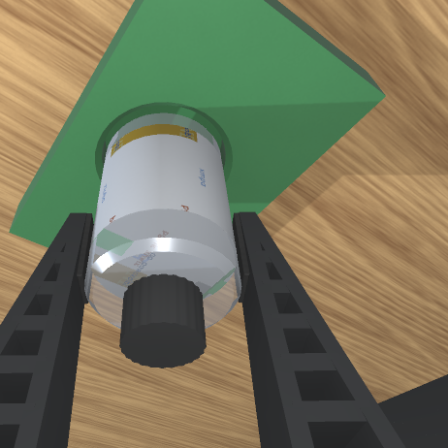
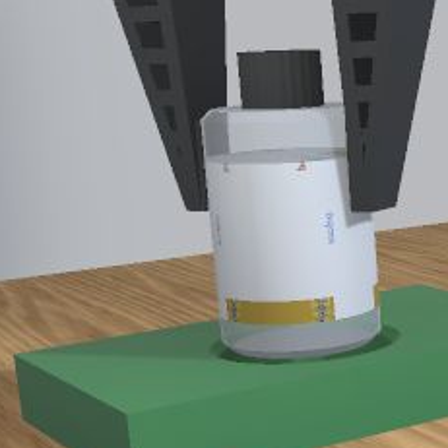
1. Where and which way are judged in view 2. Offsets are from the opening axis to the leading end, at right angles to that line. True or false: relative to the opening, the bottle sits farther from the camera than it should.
False

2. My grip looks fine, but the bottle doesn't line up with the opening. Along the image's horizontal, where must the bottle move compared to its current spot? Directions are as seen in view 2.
To the right of it.

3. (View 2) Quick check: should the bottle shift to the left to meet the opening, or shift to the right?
It should shift to the right.

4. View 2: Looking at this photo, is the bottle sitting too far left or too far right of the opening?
It's sitting too far left.
